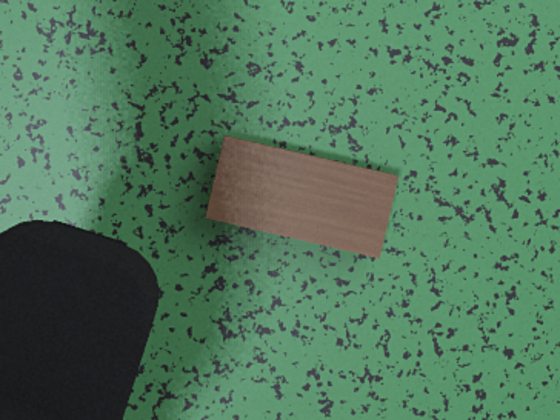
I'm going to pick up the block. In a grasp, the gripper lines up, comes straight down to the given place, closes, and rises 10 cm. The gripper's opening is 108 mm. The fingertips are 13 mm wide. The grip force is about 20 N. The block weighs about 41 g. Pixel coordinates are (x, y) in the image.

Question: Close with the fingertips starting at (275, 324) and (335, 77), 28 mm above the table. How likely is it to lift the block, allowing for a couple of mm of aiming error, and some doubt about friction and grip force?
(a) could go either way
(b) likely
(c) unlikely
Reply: c
